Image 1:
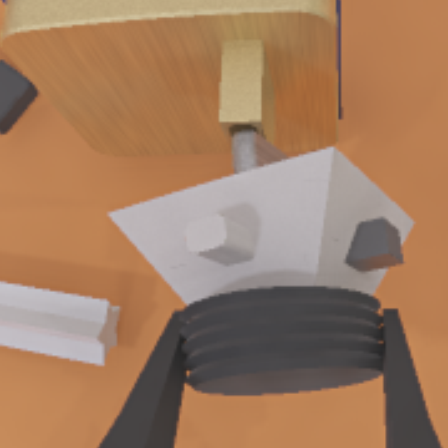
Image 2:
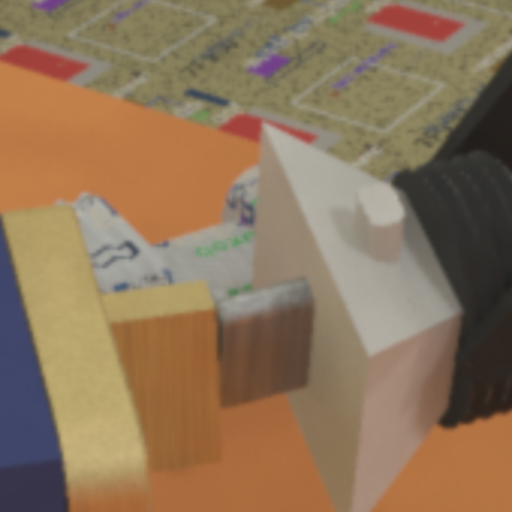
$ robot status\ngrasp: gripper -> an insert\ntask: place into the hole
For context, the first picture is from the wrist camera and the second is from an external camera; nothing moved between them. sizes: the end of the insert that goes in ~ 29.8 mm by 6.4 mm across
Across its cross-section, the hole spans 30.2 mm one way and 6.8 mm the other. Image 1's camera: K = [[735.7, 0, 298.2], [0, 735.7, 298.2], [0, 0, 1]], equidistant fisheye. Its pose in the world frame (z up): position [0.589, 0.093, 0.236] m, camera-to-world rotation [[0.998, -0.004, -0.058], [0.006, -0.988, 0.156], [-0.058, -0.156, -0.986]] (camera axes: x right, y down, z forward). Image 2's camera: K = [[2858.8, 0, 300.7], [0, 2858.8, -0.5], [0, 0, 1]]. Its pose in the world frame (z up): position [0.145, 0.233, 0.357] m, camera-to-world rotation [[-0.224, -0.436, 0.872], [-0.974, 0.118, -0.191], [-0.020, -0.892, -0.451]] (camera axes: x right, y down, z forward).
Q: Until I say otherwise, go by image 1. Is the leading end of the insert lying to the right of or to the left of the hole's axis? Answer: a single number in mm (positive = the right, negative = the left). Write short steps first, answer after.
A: Tip at [266, 151], hole at [248, 147]
Gap along the axis ≈ 1.4 mm
Pushed straight in, it lands at [266, 146]
Its miss has a component of 18.0 px to the right
Scale that way ≈ 4.04 px/mm
Offset = 18.0 / 4.04 = 4.5 mm
Final answer: 4.5
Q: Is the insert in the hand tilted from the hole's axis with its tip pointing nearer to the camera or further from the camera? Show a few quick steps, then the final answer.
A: If it were straight, the insert would be seen about 70° from end-on
It's seen about 66° from end-on
Its rear end leans 70 - 66 = 4° nearer to the camera, so its tip points further from the camera
Final answer: further
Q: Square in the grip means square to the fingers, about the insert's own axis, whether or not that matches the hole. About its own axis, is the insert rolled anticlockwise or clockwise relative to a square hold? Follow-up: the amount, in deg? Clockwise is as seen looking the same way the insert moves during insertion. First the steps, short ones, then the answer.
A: Across its tip, its midline runs from [255, 155] to [277, 148]
Square in the fingers, that would run from [254, 153] to [278, 150]
So it's rolled about 21° anticlockwise
Final answer: 21° anticlockwise
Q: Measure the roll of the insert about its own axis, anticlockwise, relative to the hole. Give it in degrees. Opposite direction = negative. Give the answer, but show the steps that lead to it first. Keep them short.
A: Across its tip, its midline runs from [255, 155] to [277, 148]
Matched to the hole, that would run from [254, 153] to [278, 150]
So it's rolled about 21° anticlockwise
Final answer: 21
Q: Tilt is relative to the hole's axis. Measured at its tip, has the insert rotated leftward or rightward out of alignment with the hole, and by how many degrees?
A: Leftward, 6°
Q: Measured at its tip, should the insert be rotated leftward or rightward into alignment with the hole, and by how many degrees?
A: Rightward, 6°
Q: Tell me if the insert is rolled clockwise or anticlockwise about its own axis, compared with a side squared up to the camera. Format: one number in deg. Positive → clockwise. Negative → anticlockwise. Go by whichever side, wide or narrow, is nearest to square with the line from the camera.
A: -24
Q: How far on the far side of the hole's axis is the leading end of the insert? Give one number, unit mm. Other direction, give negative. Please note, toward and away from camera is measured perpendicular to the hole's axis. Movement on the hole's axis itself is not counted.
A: -0.6
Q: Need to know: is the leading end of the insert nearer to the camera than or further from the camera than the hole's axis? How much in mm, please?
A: 0.6 mm nearer
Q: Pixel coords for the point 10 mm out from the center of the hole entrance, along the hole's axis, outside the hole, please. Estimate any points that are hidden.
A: [247, 185]
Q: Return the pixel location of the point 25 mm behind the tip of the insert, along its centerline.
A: [276, 248]
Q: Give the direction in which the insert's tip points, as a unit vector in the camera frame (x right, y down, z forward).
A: [-0.11, -0.97, 0.22]
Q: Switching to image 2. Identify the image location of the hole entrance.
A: [213, 371]
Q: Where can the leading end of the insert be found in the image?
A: [215, 356]
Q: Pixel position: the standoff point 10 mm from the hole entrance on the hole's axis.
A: [267, 363]
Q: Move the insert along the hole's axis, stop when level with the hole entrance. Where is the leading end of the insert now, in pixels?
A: [208, 357]
